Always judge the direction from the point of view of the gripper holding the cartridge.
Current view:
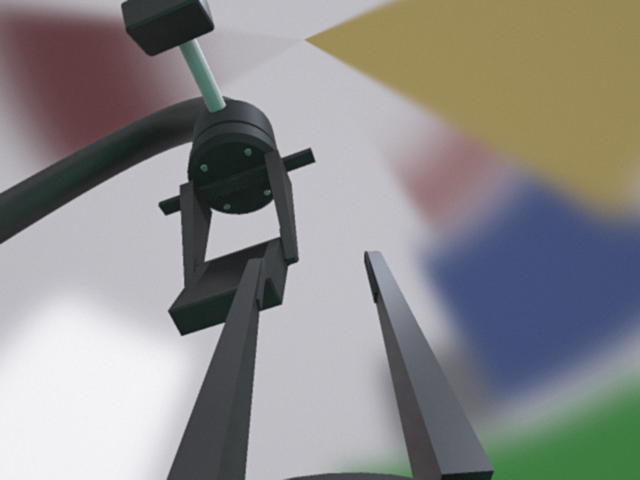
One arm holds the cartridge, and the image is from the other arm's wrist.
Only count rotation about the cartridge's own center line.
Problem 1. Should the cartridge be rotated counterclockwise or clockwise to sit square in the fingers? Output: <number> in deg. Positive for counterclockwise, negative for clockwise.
0
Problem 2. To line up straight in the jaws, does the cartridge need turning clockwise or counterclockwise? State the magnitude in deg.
0°
